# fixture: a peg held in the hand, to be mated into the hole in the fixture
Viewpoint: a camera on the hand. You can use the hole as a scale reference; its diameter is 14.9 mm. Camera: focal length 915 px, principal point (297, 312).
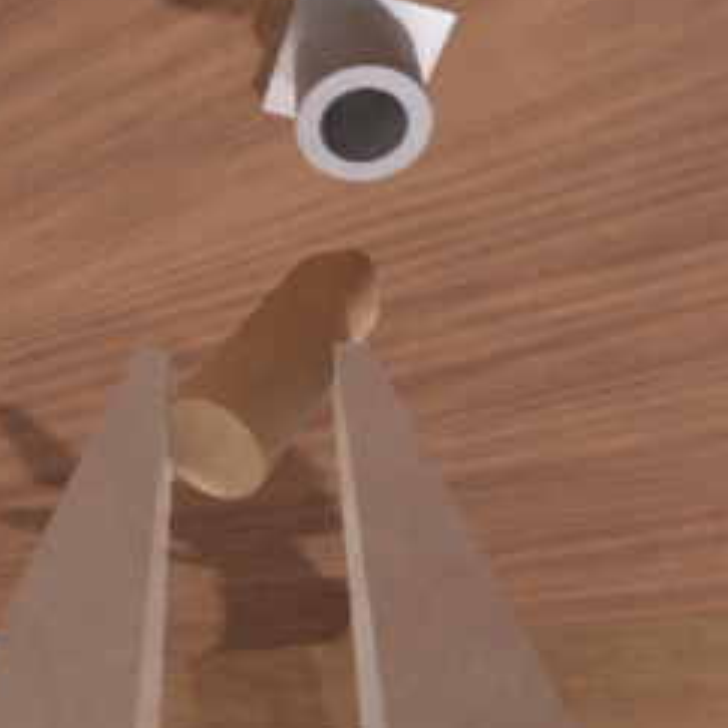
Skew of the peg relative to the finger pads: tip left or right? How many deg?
Right, 28 degrees

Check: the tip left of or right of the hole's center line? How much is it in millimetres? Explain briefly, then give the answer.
Tip at (355, 270), hole at (364, 126)
Gap along the axis ≈ 29.4 mm
Pushed straight in, it lands at (342, 151)
Its miss has a component of 24.5 px left
Scale that way ≈ 6.0 px/mm
Offset = 24.5 / 6.0 = 4.1 mm
Answer: Left, 4.1 mm

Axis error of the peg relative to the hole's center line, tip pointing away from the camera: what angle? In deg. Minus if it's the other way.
17

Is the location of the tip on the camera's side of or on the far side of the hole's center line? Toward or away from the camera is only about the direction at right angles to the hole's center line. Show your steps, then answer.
Tip at (355, 270), hole at (364, 126)
Gap along the axis ≈ 29.4 mm
Pushed straight in, it lands at (342, 151)
Its miss has a component of 21.9 px away from the camera
Scale that way ≈ 4.96 px/mm
Offset = 21.9 / 4.96 = 4.4 mm
Answer: Far side
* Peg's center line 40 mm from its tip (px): (224, 431)
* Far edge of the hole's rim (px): (368, 162)
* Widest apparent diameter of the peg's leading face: 45 px
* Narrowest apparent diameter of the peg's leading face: 36 px
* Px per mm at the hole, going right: 6.1
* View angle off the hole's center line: 35 degrees
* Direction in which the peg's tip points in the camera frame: [0.42, -0.49, 0.76]
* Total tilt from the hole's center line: 29 degrees
